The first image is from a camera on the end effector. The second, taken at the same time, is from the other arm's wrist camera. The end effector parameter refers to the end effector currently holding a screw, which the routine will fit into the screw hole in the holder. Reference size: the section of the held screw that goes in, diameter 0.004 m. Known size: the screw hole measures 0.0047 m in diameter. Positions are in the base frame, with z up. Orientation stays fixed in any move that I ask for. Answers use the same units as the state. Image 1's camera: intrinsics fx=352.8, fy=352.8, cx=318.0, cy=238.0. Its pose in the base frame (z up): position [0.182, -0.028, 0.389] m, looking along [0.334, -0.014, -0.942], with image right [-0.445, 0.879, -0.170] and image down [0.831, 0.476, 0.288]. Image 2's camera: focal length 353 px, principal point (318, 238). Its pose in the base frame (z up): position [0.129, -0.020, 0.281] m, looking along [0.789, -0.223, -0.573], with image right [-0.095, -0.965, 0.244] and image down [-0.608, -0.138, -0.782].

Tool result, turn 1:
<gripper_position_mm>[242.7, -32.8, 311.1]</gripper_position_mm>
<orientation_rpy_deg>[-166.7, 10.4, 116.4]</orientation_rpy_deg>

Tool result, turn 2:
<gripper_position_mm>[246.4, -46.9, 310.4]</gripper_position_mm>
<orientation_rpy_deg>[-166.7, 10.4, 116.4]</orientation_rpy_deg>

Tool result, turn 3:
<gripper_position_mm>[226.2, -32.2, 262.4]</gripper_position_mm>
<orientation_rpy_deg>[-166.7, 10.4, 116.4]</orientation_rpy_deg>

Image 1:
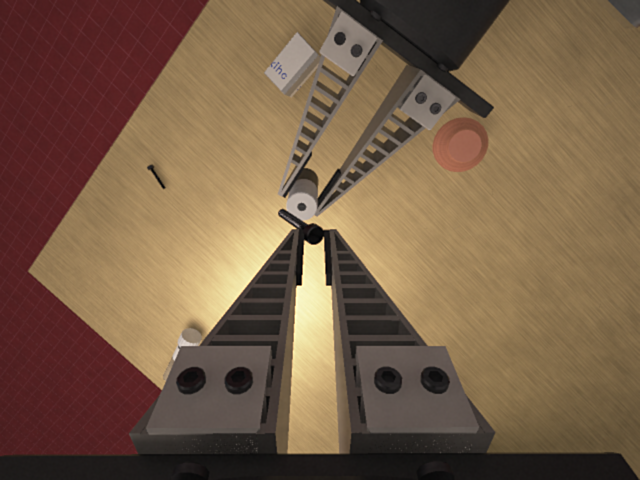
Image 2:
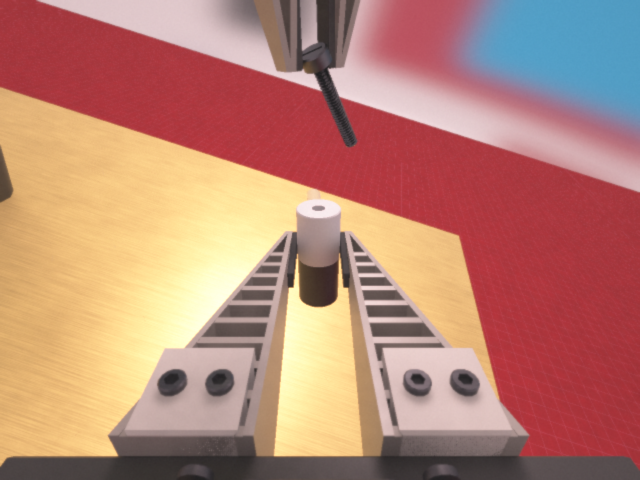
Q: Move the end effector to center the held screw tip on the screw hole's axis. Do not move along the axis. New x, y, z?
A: [229.8, -22.8, 259.7]
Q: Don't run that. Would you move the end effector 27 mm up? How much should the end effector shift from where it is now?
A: [0.0, 0.0, 27.0]
